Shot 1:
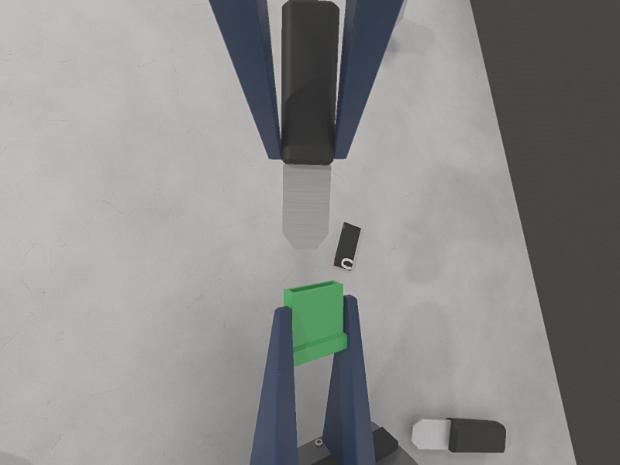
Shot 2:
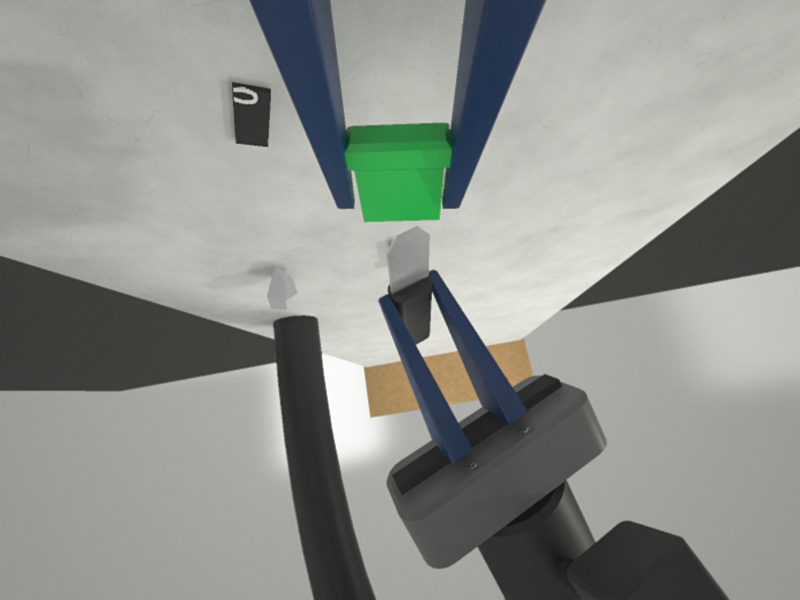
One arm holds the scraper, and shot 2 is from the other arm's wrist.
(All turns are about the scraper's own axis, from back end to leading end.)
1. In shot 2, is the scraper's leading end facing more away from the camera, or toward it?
toward
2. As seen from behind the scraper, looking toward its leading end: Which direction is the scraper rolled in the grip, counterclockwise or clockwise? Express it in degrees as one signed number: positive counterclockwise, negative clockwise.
1
